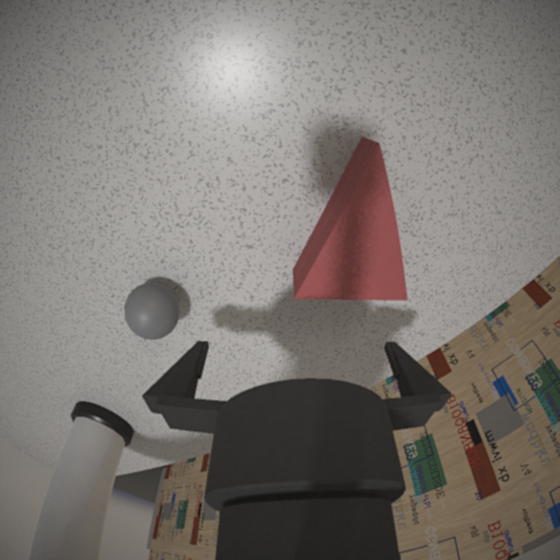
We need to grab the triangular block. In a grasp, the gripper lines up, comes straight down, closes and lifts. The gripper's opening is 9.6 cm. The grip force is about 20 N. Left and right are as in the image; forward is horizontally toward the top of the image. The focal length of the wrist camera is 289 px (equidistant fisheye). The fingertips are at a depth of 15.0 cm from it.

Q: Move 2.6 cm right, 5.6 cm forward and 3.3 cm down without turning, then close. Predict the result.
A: It's held firmly, and lifts cleanly.
